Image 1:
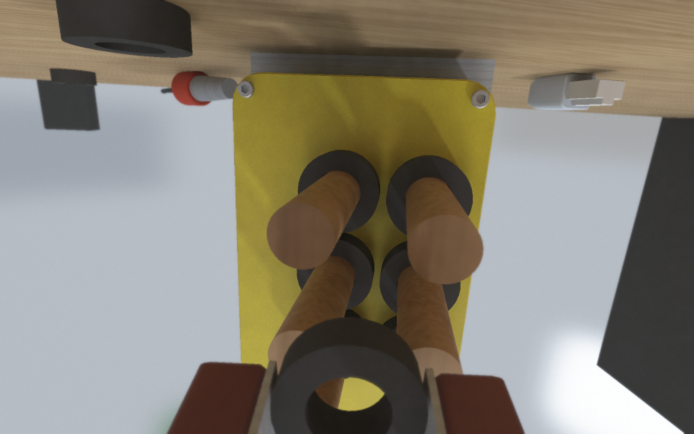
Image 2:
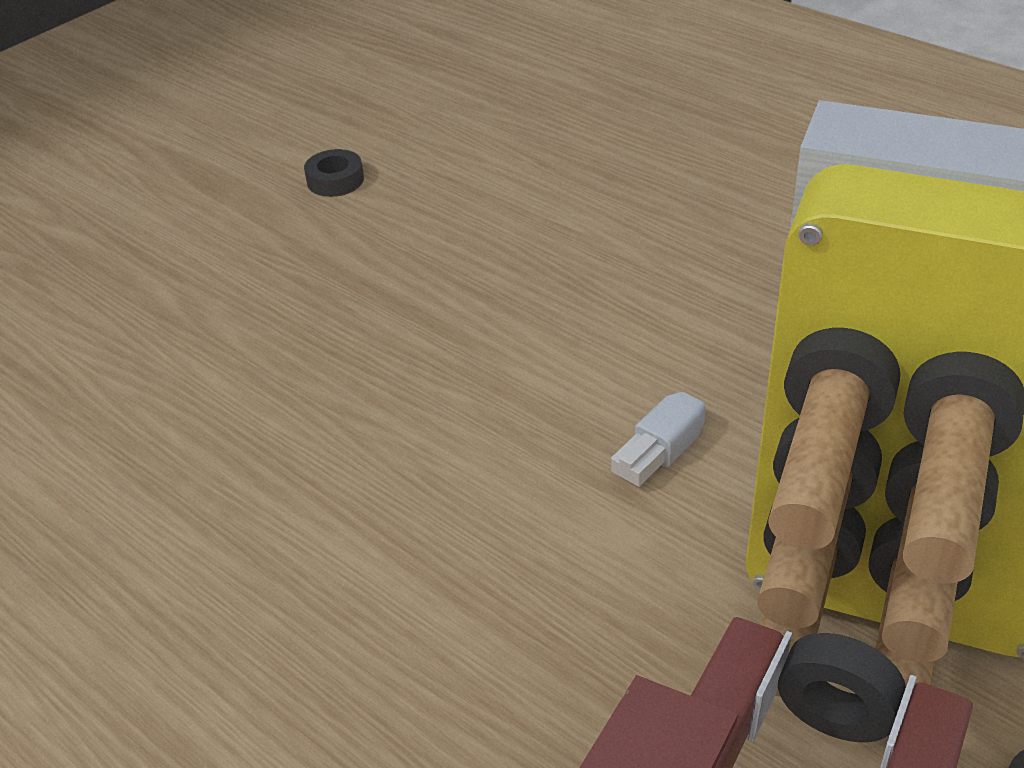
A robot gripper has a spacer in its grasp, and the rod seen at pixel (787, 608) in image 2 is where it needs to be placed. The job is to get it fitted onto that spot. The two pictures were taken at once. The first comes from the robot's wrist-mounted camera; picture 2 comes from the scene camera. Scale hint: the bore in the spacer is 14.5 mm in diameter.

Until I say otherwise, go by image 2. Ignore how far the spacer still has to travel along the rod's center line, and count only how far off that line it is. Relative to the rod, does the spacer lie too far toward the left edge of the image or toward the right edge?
It lies too far toward the right edge.

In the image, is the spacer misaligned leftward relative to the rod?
No

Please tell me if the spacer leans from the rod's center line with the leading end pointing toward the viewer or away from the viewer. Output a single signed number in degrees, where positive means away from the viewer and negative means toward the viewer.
-1

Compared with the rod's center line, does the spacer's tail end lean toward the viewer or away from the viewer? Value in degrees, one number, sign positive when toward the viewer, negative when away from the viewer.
-1

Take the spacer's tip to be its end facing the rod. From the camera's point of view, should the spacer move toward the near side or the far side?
Toward the near side.

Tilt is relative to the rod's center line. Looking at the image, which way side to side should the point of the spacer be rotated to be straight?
Left
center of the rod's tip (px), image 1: x=428, y=376
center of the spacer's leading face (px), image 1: x=350, y=378
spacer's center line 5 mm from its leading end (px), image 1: x=349, y=398
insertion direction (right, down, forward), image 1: [0.14, -0.26, 0.96]
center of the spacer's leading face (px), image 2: x=846, y=672
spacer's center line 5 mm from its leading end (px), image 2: x=840, y=689
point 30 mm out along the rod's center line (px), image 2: x=758, y=716
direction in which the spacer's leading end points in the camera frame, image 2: [0.46, -0.62, 0.63]
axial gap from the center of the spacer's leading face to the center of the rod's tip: 0.0095 m
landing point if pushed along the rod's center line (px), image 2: x=854, y=638
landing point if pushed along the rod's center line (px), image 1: x=356, y=348

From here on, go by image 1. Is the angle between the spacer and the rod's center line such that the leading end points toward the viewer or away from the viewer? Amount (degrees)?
0°

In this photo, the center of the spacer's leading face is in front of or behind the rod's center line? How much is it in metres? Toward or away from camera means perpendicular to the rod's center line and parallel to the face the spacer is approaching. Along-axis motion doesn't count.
0.0053 m in front

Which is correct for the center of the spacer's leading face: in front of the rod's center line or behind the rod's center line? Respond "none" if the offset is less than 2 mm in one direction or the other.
in front
